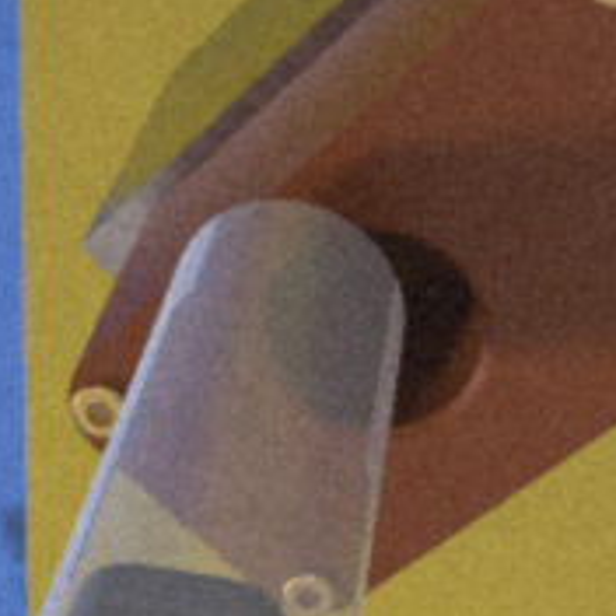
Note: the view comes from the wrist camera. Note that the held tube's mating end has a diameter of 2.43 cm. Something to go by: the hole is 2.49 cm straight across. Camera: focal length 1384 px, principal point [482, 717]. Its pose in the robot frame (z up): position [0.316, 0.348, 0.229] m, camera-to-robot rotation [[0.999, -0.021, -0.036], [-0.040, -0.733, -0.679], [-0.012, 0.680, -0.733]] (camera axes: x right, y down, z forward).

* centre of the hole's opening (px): [375, 339]
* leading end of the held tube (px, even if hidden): [291, 305]
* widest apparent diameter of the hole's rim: 217 px
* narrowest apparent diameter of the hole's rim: 195 px
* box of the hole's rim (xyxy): [267, 234, 482, 432]
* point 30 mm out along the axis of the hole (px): [354, 483]
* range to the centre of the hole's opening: 16.6 cm
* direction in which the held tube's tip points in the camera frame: [0.03, -0.71, 0.71]
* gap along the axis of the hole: 9 mm
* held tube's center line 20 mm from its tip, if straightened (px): [267, 401]
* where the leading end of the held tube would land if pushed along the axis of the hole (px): [300, 269]
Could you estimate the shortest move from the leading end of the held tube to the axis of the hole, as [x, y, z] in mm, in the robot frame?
[7.5, -8.7, 0.0]
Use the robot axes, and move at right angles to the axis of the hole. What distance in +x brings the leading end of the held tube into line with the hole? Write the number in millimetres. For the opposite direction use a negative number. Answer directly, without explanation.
+8
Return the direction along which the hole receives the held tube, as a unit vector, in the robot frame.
[0.00, 0.00, -1.00]
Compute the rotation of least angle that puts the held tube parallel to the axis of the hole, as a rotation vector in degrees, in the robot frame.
[-2, 1, 0]
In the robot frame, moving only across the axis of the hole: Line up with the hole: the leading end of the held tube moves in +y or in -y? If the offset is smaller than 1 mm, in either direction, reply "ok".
-y
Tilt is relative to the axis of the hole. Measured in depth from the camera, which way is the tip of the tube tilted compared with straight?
Toward the camera
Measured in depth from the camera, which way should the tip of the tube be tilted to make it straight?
Away from the camera
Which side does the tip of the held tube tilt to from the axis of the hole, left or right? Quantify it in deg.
0.7° right
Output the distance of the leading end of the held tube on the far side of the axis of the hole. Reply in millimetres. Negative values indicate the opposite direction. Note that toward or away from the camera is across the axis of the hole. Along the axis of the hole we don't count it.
-6
